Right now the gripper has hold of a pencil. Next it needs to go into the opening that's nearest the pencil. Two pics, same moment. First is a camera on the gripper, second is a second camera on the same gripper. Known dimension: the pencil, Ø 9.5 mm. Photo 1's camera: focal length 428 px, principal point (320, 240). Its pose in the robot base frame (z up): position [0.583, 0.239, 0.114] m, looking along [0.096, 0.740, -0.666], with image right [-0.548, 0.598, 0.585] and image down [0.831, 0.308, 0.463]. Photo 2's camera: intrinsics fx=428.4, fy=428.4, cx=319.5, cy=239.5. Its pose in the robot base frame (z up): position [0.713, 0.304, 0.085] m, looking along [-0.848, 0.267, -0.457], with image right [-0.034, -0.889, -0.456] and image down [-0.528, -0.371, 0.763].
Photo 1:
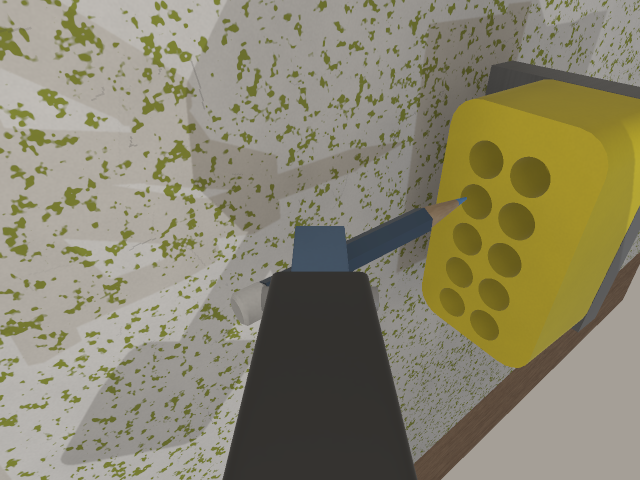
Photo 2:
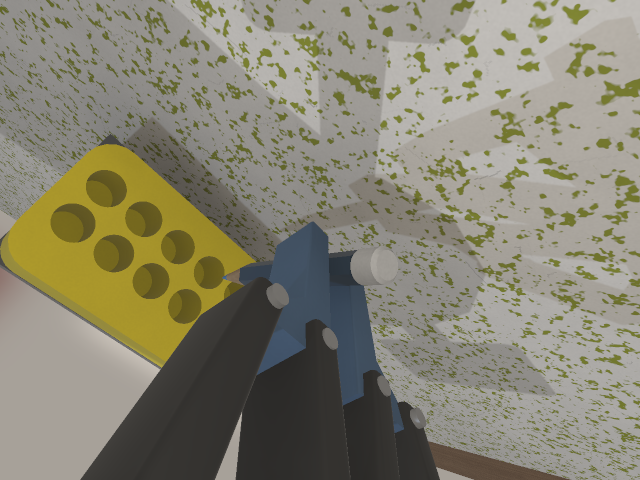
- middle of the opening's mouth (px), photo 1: (475, 202)
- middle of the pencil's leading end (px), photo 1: (466, 198)
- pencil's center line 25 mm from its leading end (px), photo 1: (417, 222)
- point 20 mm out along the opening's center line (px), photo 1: (439, 218)
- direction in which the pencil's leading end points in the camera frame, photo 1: [0.81, -0.37, 0.46]
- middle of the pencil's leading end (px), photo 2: (223, 277)
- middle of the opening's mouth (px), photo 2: (209, 272)
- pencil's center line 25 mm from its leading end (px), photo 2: (252, 275)
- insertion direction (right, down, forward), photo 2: [-0.63, 0.08, 0.77]
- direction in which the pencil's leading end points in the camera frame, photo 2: [-0.61, 0.10, 0.79]
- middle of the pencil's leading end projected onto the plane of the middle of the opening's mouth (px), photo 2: (216, 277)
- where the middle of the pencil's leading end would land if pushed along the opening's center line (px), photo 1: (477, 193)
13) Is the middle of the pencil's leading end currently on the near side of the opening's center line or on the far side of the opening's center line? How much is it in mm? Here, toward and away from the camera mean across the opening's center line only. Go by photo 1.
3 mm to the near side
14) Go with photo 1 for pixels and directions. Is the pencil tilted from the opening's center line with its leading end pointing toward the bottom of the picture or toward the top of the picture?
up
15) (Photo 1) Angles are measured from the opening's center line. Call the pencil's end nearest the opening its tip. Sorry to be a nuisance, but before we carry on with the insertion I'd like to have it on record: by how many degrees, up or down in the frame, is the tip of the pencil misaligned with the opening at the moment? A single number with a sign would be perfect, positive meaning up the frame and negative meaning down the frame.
+2°
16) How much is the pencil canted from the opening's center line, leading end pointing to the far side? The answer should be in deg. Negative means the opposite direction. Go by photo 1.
-1
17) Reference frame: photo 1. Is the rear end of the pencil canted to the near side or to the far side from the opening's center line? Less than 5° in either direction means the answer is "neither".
neither
